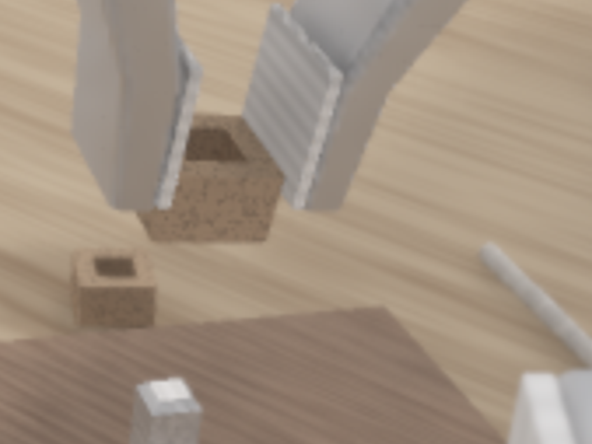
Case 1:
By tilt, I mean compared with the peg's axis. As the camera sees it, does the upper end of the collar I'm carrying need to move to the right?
No
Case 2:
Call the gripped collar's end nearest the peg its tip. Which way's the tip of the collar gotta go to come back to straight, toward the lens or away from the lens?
Toward
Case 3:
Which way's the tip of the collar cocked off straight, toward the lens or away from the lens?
Away
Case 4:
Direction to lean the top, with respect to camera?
Away from the camera.
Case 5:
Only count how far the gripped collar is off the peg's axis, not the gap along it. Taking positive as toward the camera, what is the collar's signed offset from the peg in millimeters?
-1.6 mm
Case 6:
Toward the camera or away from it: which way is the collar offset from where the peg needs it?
Away
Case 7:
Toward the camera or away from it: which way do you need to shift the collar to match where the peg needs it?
Toward
